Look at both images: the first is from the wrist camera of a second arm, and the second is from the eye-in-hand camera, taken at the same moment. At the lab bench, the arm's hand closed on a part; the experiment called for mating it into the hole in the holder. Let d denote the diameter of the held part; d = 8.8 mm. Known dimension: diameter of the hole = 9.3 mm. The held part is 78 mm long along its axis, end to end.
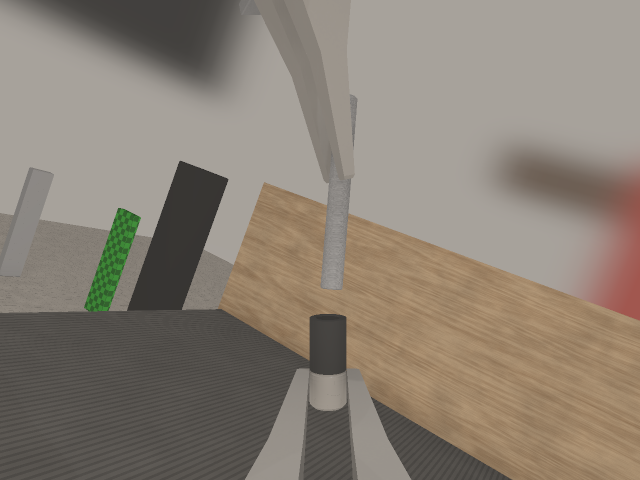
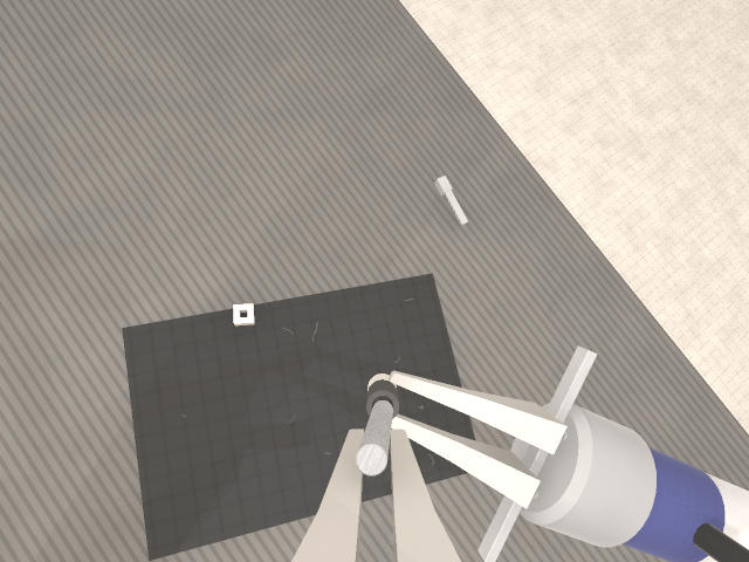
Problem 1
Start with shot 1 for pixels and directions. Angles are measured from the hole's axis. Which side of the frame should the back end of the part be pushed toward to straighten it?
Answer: Left

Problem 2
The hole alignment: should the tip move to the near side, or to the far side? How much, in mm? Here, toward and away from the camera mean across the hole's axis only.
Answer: 1 mm to the near side

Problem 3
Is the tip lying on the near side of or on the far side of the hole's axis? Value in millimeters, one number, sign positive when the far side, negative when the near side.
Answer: 1

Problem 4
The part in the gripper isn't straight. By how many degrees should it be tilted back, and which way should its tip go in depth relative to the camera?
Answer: 5°, tip away from the camera

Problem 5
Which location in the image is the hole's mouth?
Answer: [328, 317]

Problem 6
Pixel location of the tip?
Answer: [331, 289]

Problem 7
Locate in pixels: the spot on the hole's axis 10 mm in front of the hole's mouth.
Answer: [328, 292]

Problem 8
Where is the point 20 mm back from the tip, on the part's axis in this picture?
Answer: [335, 239]

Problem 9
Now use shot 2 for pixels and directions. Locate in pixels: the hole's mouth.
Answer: [382, 406]

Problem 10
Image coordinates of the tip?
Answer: [382, 410]

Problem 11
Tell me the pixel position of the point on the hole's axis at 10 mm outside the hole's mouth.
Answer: [383, 413]

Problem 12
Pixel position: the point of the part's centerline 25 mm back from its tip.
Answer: [380, 422]

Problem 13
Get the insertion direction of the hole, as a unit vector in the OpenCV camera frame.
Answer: [-0.01, -0.05, 1.00]

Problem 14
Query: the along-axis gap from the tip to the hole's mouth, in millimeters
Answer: 11

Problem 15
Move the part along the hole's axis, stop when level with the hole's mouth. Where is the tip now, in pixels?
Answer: [382, 403]

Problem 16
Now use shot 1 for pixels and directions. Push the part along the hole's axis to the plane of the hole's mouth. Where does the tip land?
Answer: [331, 317]

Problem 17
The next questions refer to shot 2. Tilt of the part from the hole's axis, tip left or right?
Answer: Right
